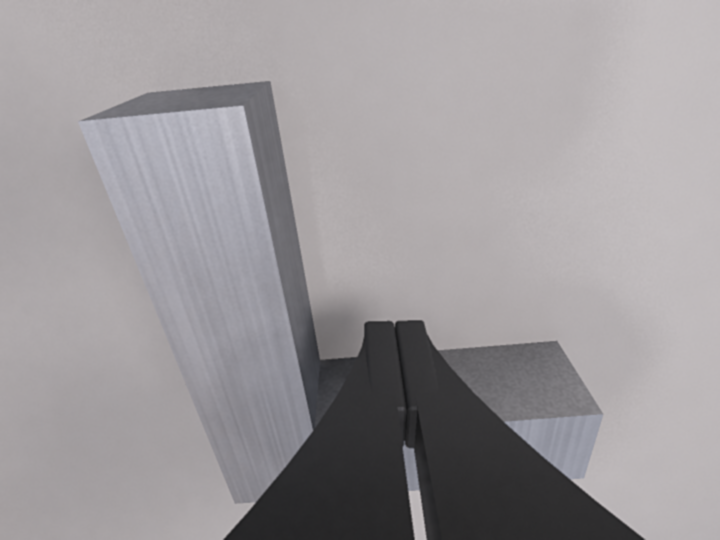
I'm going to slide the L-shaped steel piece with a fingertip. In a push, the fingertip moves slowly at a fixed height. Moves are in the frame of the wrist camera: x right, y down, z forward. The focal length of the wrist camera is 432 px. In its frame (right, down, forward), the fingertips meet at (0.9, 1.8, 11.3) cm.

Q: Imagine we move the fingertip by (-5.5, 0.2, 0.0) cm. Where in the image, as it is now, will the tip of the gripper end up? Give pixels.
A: (185, 348)

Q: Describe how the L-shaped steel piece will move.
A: It slides, and turns counterclockwise by about 15° (seen from above).

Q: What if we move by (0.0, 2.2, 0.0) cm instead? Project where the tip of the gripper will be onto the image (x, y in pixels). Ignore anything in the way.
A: (393, 421)

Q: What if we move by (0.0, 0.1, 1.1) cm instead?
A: (390, 335)

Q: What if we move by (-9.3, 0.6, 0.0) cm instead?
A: (40, 360)
